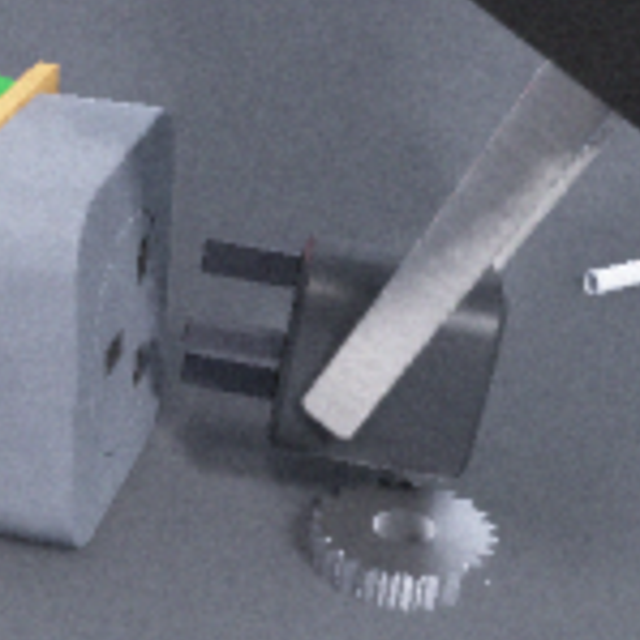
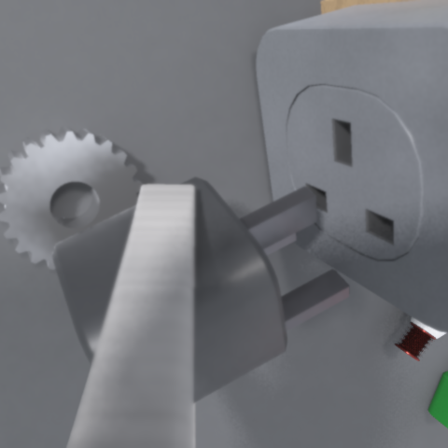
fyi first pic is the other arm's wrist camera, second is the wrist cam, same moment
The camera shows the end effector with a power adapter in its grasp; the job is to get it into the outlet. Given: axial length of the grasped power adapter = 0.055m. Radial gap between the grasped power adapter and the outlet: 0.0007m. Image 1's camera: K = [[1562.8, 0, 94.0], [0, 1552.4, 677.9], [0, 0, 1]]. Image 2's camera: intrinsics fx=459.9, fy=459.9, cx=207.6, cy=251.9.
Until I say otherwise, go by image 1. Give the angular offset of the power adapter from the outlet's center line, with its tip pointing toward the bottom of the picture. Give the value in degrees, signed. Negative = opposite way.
-1
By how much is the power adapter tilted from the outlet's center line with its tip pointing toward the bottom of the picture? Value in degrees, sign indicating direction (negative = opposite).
-1
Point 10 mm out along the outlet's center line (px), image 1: [178, 343]
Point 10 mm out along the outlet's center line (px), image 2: [308, 188]
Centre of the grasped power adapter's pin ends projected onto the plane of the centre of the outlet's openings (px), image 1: [141, 312]
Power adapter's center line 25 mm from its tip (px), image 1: [319, 344]
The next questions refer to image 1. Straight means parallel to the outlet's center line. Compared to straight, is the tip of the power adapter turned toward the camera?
Yes
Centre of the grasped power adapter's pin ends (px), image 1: [189, 320]
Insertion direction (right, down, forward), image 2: [0.88, -0.38, 0.30]
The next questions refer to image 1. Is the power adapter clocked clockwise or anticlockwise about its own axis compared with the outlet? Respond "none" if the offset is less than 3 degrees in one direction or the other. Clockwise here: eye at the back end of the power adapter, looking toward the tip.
Clockwise
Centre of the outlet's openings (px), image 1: [126, 335]
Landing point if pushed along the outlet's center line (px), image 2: [345, 212]
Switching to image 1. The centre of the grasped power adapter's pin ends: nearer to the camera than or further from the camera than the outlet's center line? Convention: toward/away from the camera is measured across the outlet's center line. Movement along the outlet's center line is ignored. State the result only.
Further
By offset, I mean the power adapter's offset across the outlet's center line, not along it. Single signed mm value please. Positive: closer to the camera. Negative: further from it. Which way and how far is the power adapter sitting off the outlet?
-8.7
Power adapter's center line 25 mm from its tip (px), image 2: [220, 275]
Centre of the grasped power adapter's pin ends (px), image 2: [313, 226]
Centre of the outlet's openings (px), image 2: [343, 174]
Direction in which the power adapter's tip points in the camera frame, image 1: [-0.98, -0.20, 0.06]
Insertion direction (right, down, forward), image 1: [-0.95, -0.21, 0.23]
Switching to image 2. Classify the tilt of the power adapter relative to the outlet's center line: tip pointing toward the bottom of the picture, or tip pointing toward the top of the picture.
Up
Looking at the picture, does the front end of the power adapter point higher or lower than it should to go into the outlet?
higher
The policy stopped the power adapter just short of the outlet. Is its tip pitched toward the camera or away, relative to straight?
Its tip is pitched toward the camera.
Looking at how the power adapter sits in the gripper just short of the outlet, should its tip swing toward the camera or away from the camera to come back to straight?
Its tip should swing 9° away from the camera.
